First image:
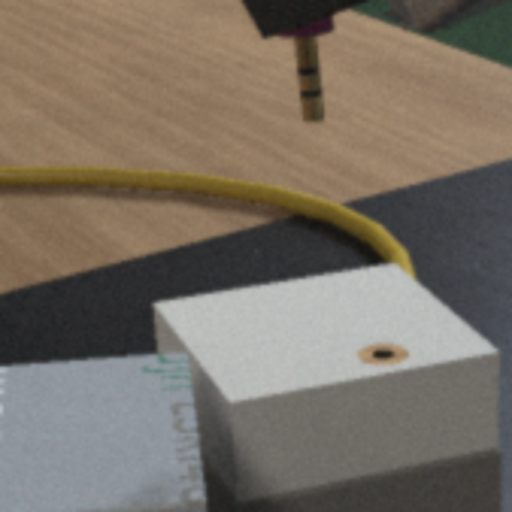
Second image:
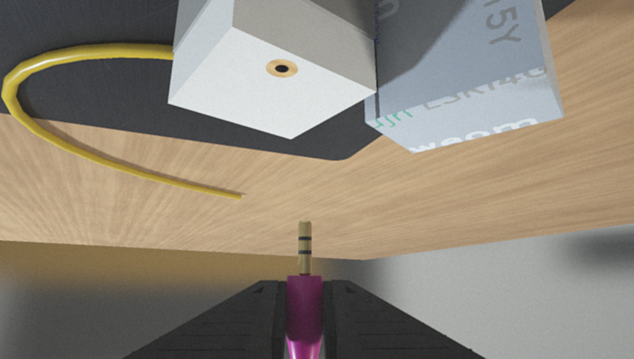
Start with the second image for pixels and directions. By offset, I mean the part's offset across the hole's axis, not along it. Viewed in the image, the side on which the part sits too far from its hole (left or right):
Right
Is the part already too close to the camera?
No
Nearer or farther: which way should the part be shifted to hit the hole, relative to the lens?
Nearer
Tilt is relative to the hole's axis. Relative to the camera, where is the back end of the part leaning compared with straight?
Away from the camera
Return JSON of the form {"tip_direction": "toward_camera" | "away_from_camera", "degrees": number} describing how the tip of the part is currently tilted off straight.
{"tip_direction": "toward_camera", "degrees": 4}
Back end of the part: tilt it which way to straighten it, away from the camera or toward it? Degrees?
Toward the camera, 4°
